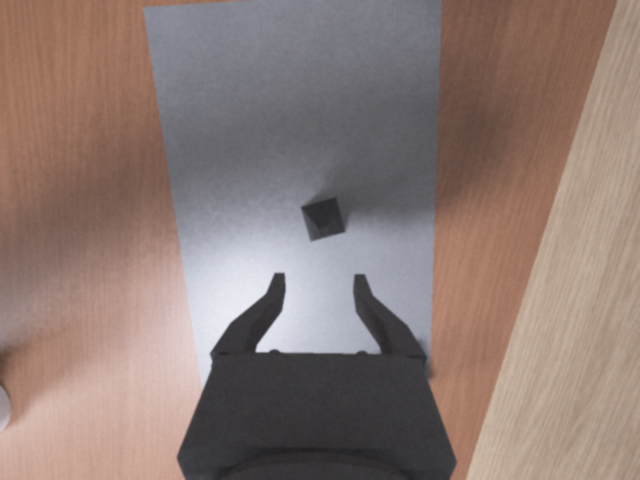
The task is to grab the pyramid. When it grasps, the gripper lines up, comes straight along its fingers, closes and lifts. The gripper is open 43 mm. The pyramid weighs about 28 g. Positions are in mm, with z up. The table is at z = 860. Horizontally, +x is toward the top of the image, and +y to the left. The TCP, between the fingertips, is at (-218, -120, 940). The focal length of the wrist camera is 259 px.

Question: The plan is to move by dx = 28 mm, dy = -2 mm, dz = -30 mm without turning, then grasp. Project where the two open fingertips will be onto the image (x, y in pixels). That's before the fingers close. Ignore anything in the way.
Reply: (293, 230) and (352, 231)

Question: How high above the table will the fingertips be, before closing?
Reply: 51 mm

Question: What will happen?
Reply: It's held firmly, and lifts cleanly.

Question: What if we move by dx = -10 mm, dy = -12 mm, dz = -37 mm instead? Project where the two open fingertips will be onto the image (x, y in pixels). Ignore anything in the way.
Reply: (307, 277) and (362, 278)

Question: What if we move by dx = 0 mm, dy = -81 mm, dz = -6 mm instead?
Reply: (410, 278) and (475, 279)
